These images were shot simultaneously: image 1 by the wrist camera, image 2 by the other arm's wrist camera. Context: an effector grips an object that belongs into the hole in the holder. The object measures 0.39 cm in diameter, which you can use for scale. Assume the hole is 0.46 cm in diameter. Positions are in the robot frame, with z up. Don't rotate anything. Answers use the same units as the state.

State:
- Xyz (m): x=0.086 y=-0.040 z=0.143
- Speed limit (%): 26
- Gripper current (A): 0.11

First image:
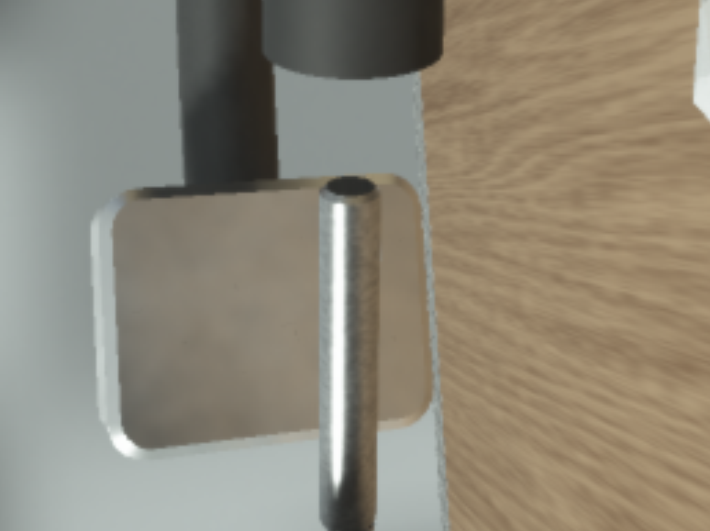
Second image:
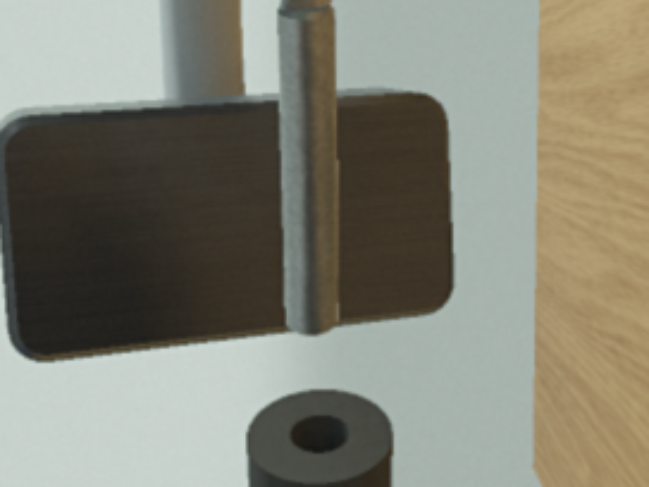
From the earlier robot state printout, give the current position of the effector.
x=0.086 y=-0.040 z=0.143
